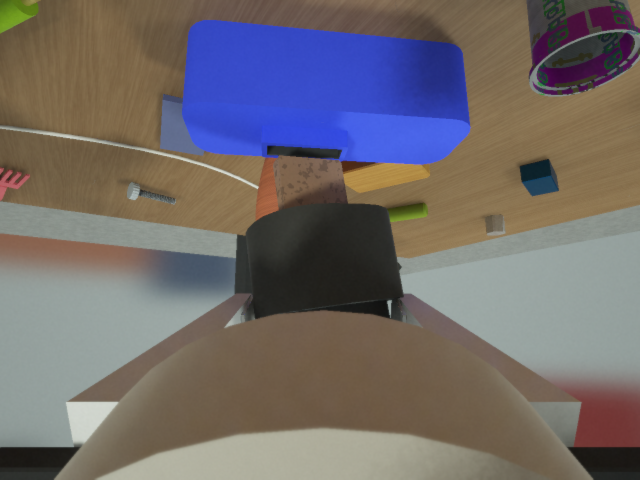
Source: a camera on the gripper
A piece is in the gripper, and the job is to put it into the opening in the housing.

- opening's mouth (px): [304, 152]
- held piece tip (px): [307, 161]
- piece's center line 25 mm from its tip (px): [315, 215]
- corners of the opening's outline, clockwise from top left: [267, 145], [341, 149], [338, 158], [268, 154]
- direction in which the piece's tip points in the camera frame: [-0.14, -0.97, 0.19]
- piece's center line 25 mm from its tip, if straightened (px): [307, 215]
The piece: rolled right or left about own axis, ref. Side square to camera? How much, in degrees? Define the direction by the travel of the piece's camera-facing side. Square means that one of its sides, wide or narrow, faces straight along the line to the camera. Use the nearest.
28° right
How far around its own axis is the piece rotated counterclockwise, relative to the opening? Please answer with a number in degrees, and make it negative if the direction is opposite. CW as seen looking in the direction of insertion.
-19
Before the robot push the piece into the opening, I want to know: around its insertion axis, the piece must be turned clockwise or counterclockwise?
Counterclockwise
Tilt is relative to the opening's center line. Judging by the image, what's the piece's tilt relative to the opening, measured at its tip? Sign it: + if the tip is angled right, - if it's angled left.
-8°
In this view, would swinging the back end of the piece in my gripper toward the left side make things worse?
No
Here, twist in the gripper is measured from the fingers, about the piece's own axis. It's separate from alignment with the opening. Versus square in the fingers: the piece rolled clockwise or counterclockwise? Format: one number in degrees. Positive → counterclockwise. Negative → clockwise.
-27
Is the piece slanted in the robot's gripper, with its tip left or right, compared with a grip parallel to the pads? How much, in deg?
8° left
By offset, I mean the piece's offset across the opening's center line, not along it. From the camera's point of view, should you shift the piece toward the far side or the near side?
The far side
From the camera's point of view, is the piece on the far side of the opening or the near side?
The near side
